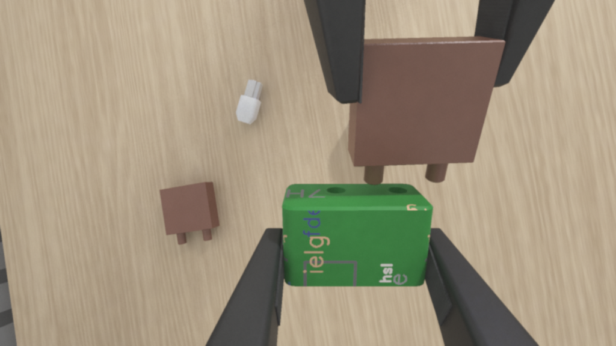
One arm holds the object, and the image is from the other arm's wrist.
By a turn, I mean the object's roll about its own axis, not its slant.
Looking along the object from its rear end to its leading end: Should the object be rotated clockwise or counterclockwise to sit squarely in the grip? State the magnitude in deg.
10° counterclockwise
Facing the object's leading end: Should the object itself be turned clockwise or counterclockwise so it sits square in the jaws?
Clockwise
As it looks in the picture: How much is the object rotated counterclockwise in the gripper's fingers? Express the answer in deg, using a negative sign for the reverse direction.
-10
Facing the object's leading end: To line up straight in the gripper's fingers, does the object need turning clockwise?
Yes
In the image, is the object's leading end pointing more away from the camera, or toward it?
Away
